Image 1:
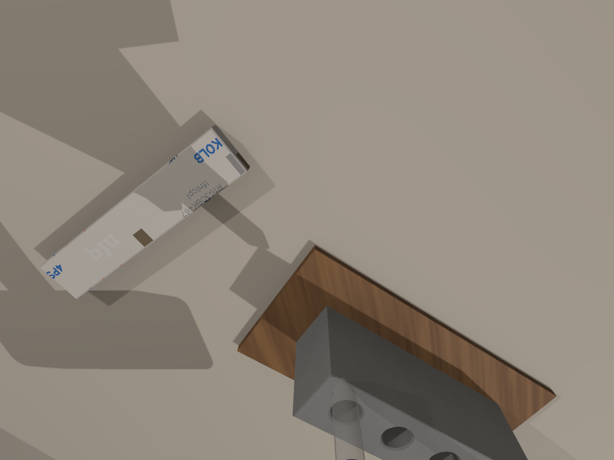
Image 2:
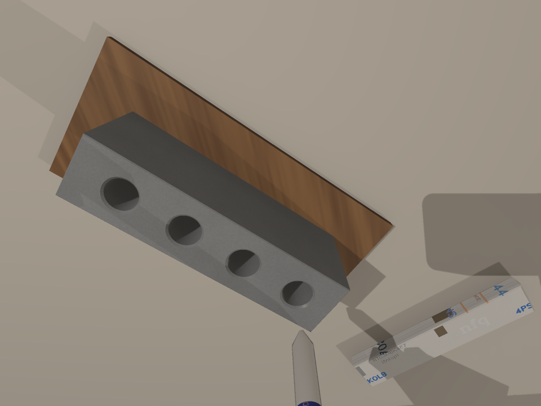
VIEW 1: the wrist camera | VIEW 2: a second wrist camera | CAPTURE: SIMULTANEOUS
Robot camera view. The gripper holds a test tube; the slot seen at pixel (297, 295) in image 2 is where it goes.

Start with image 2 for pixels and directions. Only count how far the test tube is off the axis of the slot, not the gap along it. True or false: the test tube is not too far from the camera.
False

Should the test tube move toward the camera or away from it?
toward
